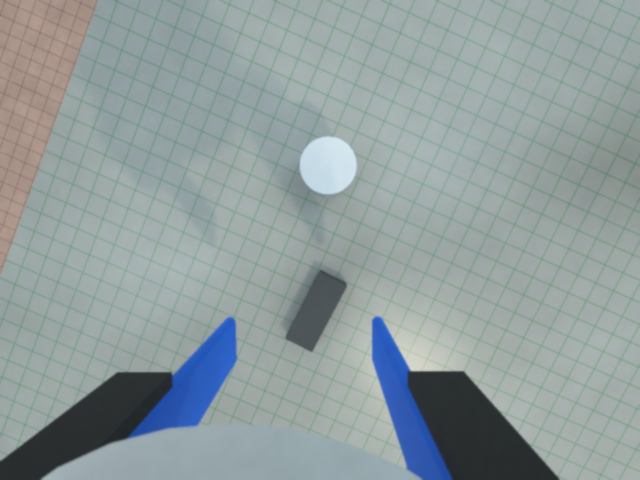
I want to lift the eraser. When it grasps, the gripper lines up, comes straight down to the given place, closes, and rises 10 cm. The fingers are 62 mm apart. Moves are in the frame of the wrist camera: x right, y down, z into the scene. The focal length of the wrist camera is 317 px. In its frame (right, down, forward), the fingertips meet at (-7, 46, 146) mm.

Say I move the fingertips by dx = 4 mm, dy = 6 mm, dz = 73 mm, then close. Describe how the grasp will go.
It's held firmly, and lifts cleanly.

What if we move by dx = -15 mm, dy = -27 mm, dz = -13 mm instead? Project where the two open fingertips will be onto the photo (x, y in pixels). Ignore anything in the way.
(193, 286) and (341, 285)

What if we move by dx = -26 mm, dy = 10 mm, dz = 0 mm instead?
(180, 361) and (314, 360)

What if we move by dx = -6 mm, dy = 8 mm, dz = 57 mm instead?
(251, 324) and (347, 324)

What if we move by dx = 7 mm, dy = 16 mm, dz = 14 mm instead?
(257, 361) and (380, 361)
